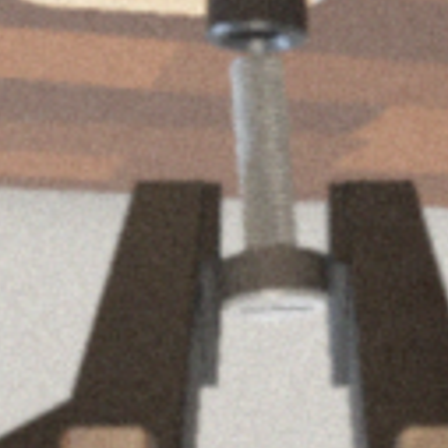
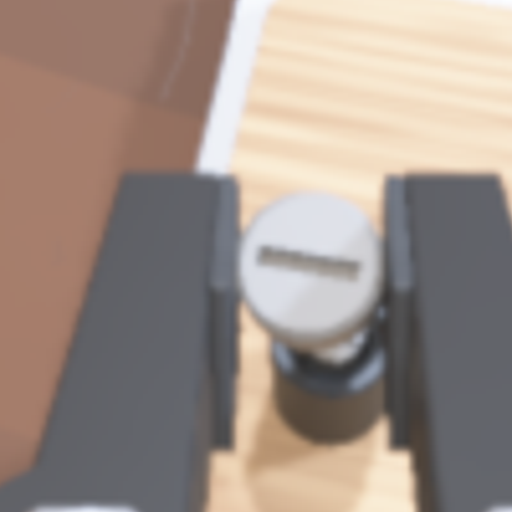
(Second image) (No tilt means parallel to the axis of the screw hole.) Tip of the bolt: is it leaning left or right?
Right.
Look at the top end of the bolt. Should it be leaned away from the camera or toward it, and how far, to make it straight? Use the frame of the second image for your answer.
Away from the camera, 8 degrees
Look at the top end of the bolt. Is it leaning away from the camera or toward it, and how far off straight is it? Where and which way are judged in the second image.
Toward the camera, 8 degrees
